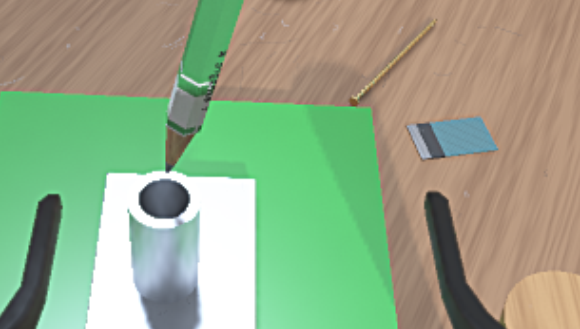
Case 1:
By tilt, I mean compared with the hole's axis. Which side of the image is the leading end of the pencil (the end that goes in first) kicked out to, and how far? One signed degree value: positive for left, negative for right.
12°
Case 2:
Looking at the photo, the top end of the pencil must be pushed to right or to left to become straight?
left
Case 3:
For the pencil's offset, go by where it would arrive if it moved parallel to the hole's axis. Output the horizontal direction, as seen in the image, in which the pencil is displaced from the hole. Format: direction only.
right
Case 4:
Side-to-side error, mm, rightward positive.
1 mm
